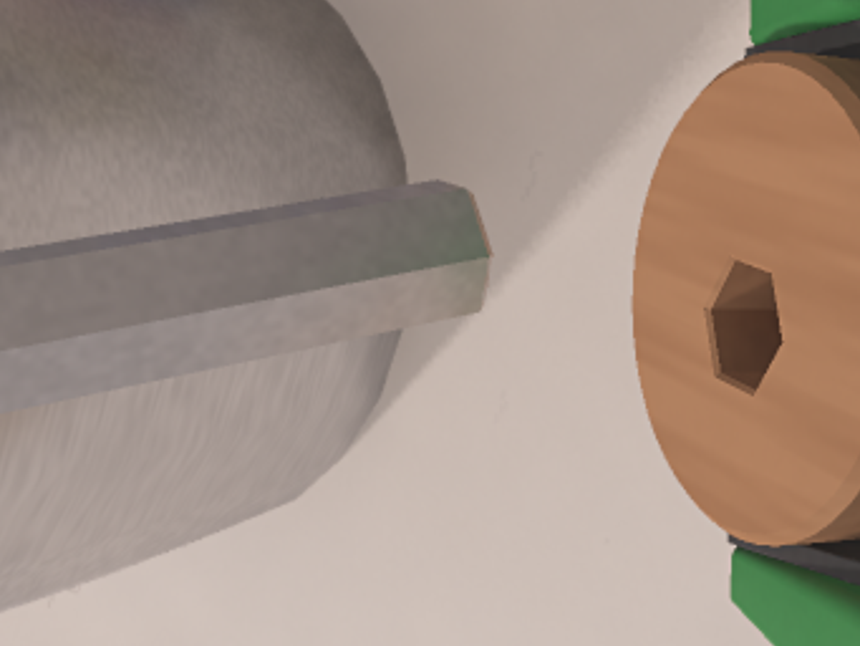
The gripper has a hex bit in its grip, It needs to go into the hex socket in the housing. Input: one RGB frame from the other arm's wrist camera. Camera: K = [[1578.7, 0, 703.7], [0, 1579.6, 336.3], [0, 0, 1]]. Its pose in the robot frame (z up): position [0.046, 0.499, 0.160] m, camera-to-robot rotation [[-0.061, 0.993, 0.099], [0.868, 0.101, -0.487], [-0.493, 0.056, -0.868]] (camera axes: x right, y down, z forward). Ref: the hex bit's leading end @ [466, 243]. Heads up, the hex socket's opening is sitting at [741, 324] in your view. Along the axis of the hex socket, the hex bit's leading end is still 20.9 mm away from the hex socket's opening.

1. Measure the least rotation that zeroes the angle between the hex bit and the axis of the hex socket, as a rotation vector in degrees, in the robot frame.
[0, -10, -6]

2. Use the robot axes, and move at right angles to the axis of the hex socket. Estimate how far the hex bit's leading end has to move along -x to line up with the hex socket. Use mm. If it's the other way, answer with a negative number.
-4.9

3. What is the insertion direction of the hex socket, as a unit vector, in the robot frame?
[0.00, 0.48, -0.88]

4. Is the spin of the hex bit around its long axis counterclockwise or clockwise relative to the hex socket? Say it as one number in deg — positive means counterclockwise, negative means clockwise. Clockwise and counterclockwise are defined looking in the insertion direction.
2

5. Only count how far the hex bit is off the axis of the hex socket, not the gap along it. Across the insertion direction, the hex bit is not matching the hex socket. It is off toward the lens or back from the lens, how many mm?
Toward the lens, 1.3 mm.

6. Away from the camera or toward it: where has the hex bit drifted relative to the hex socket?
Toward it

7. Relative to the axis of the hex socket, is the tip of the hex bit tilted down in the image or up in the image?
up

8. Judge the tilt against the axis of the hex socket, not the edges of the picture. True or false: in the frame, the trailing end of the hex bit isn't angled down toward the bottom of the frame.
False

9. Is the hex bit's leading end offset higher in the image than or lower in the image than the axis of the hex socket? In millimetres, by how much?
higher, 4.8 mm

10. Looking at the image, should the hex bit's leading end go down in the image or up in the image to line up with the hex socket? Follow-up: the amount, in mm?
down, 4.8 mm
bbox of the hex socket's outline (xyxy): [707, 261, 778, 388]
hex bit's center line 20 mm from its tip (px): [128, 307]
